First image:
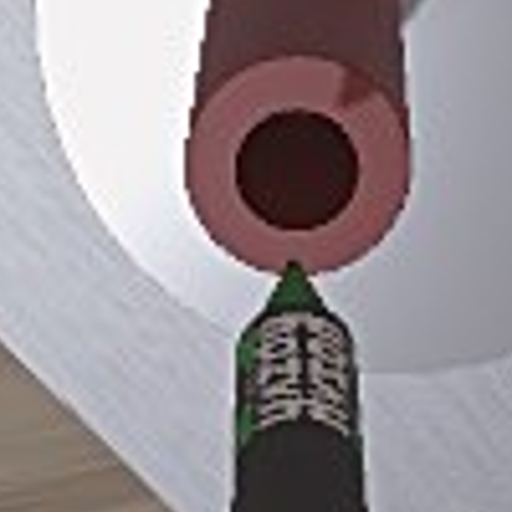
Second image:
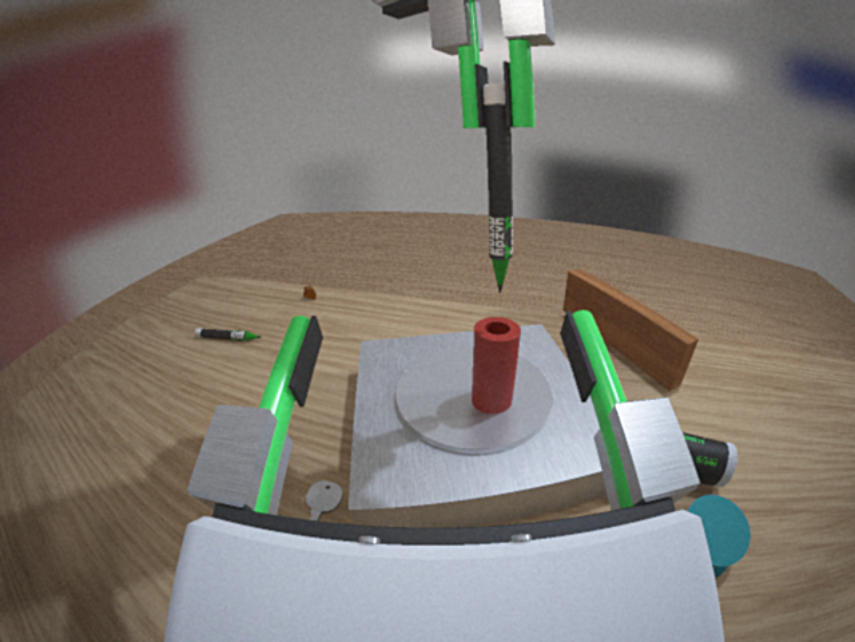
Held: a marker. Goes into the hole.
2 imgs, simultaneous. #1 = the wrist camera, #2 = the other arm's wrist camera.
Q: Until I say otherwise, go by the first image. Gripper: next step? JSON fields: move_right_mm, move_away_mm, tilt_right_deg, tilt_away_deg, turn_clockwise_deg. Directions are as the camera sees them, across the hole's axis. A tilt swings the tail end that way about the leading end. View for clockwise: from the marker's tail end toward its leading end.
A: {"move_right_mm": 0.0, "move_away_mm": -0.7, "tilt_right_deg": -2, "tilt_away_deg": 0, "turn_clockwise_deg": 0}
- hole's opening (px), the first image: (297, 171)
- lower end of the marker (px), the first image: (293, 262)
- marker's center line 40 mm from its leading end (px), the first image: (297, 440)
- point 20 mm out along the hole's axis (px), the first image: (294, 240)
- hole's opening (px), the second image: (497, 328)
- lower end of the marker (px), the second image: (500, 292)
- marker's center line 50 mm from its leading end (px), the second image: (500, 209)
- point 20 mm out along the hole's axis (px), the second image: (499, 299)
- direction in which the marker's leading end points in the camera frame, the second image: [0.07, 0.88, 0.48]
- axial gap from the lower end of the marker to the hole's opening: 24 mm
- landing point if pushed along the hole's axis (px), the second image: (497, 327)
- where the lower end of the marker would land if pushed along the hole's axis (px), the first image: (297, 176)
